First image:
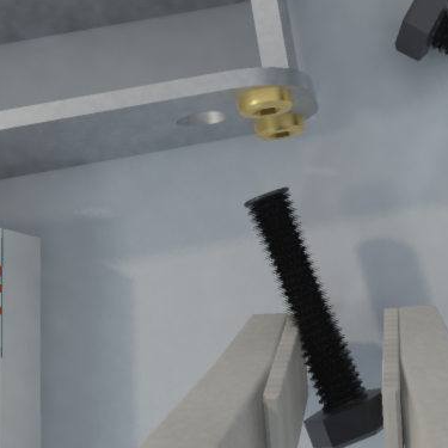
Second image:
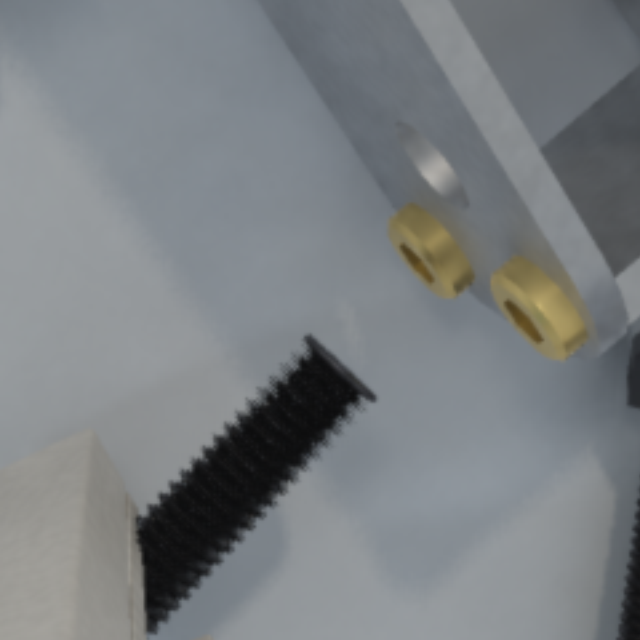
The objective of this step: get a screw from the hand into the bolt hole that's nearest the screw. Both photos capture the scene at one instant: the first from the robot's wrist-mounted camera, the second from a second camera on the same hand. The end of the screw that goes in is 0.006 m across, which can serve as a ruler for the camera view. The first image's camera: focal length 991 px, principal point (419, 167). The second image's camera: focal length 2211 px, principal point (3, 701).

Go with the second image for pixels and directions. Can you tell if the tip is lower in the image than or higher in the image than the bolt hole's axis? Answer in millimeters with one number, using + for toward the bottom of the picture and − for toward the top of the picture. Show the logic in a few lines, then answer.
Tip at (343, 365), bolt hole at (432, 165)
Gap along the axis ≈ 10.8 mm
Pushed straight in, it lands at (485, 246)
Its miss has a component of 95.6 px toward the bottom of the picture
Scale that way ≈ 17.18 px/mm
Offset = 95.6 / 17.18 = 5.6 mm
=> 5.6

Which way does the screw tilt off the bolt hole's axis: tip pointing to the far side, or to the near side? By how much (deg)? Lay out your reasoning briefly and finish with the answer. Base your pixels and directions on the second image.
If it were straight, the screw would be seen about 81° from end-on
It's seen about 91° from end-on
Its back end leans 91 - 81 = 10° to the far side, so its tip points to the near side
=> near side, 10°

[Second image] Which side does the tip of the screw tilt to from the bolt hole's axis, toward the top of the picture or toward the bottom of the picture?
up

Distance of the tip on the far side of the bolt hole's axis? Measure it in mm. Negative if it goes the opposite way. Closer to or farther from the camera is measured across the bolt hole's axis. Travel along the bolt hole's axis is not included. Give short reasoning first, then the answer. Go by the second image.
The second image: tip at (343, 365), bolt hole at (432, 165)
The first image: tip at (265, 195), bolt hole at (203, 119)
Let g be the gap along the axis, d the offset away from the second image's camera, and s the offset downward in the second image
s ≈ 5.6 mm
In the second image it looks 11.0 mm out along the axis: 0.97 g + 0.23 d - 0.01 s = 11.0
In the first image it looks 6.0 mm across the axis (right is positive): 0.6 d + 0.8 s = 6.0
Solving: g = 10.8 mm, d = 2.5 mm
=> 2.5
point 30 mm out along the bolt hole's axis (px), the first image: (241, 363)
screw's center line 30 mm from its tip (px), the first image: (355, 429)
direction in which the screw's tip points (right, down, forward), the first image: [-0.36, -0.93, 0.05]
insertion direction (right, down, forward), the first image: [-0.18, -0.97, 0.16]
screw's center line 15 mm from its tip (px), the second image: (170, 549)
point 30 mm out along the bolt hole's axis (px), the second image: (34, 503)
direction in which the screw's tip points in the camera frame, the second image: [0.66, -0.71, -0.23]
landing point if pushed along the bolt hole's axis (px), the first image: (252, 109)

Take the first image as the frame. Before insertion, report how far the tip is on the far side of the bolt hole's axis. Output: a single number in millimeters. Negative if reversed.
-1.2

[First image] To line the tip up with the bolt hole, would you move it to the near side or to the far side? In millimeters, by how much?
far side, 1.2 mm

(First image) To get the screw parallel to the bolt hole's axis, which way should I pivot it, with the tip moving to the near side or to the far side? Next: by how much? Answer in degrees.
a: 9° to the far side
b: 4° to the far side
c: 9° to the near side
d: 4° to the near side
b

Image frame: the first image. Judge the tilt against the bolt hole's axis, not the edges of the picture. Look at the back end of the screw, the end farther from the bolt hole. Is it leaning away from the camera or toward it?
Away
